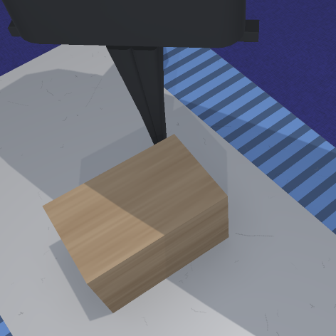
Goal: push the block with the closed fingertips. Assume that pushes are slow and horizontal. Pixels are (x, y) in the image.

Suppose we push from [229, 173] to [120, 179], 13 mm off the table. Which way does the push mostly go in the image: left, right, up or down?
left

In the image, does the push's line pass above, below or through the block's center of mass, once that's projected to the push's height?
Above it

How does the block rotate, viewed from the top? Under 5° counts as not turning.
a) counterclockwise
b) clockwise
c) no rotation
a
